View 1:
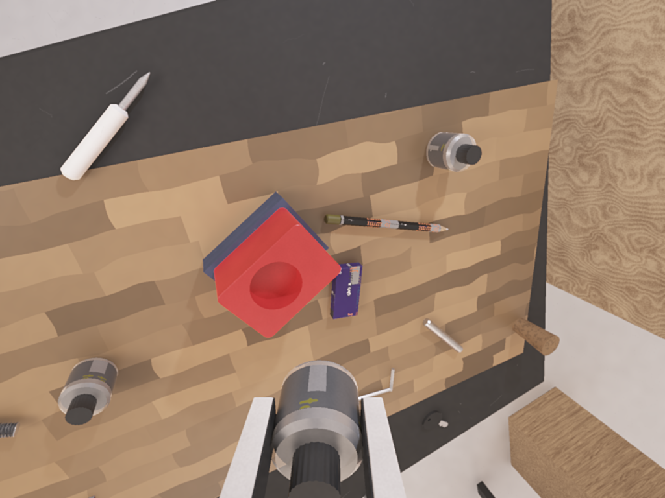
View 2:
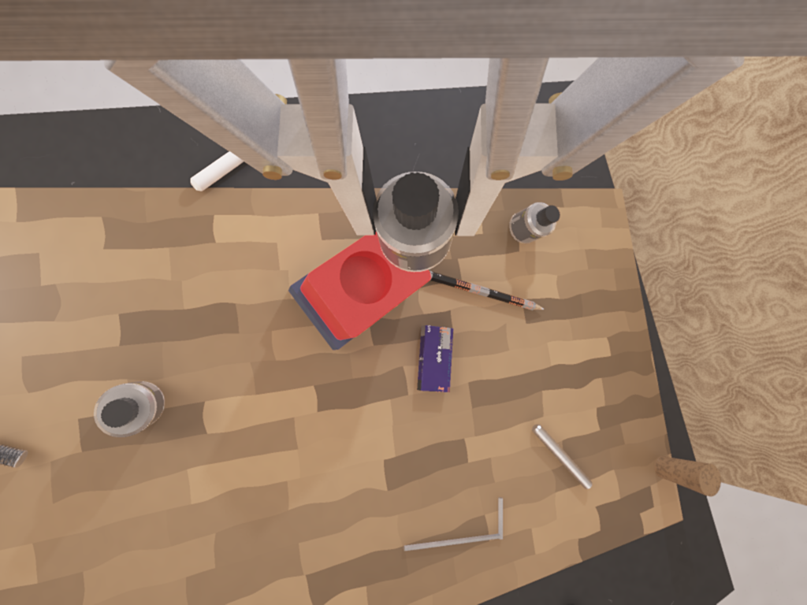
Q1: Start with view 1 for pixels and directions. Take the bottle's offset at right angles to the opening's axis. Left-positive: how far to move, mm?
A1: -1.9 mm
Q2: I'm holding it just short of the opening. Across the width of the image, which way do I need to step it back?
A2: To the right.
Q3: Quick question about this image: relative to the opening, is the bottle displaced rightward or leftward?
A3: It's displaced leftward.
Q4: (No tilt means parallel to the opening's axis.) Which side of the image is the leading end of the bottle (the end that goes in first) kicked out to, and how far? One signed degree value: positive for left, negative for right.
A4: -19°
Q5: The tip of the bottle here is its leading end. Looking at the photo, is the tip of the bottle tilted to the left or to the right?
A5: To the right.
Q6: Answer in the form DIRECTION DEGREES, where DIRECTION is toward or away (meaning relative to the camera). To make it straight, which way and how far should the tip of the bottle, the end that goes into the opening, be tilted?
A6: toward 9
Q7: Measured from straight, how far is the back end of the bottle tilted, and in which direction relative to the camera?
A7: 9°, toward the camera
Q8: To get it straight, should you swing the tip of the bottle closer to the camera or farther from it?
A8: closer
